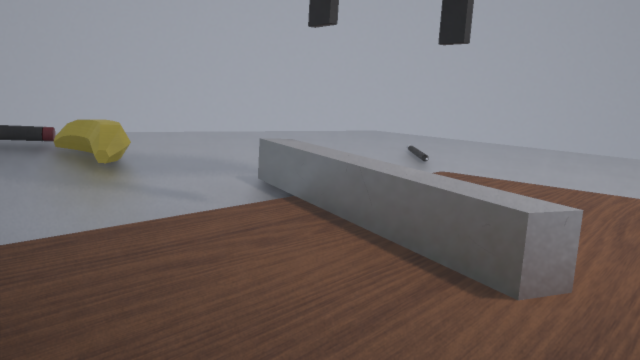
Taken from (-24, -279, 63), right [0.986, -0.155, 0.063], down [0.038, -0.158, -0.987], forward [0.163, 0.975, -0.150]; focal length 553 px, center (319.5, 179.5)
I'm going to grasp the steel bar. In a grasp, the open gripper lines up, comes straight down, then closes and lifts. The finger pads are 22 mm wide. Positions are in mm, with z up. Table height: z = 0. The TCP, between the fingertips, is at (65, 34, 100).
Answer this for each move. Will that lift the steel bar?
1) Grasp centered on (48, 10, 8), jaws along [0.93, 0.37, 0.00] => Yes
